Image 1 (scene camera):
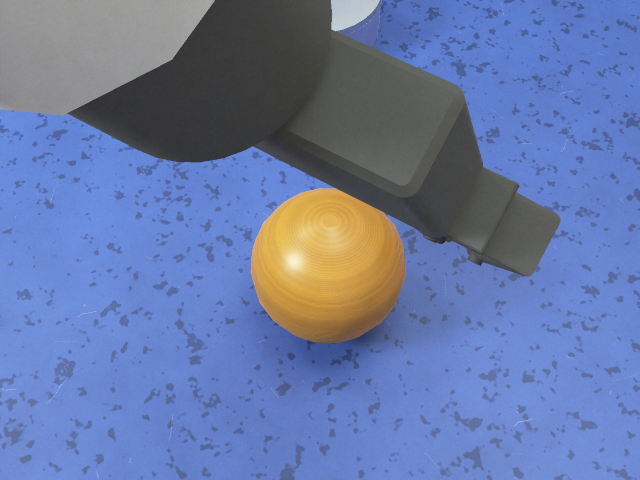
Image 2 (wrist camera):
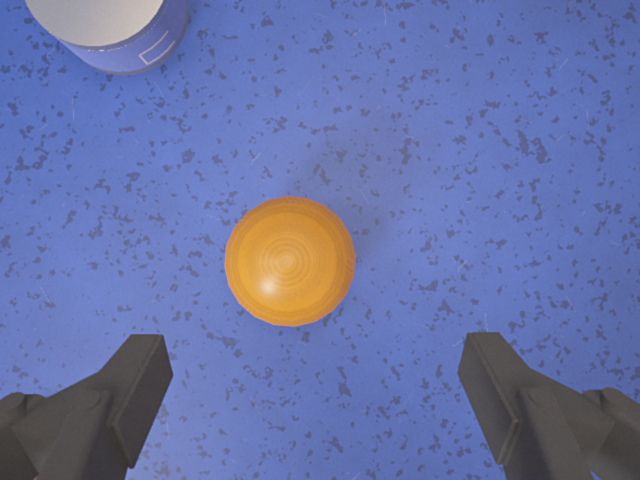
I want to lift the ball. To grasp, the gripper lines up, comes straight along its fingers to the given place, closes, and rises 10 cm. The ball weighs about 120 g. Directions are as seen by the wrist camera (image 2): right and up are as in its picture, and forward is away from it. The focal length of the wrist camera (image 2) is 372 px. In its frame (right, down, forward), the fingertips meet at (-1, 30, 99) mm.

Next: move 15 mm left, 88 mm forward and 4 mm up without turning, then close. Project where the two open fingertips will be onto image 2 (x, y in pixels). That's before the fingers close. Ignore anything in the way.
(211, 293) and (366, 292)

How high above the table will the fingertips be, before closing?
57 mm

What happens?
It slips out of the fingers as they lift.

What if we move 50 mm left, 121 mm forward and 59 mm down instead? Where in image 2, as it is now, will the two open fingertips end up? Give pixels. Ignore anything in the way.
(167, 390) and (299, 389)

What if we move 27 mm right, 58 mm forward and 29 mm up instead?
(289, 244) and (473, 244)
